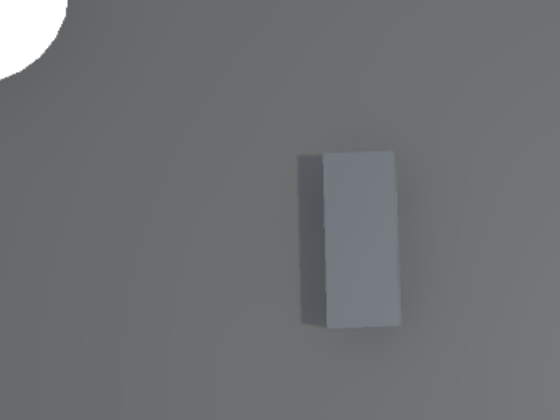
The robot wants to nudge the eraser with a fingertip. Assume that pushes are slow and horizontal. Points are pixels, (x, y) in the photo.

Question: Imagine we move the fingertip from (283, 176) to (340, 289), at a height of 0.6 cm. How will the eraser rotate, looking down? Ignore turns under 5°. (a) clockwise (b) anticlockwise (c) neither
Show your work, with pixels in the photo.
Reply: In the photo, it goes mostly down.
The center of mass is at (362, 241).
The push's line passes left of the center of mass.
Pushing down, left of the center of mass, turns it counterclockwise.
Answer: b
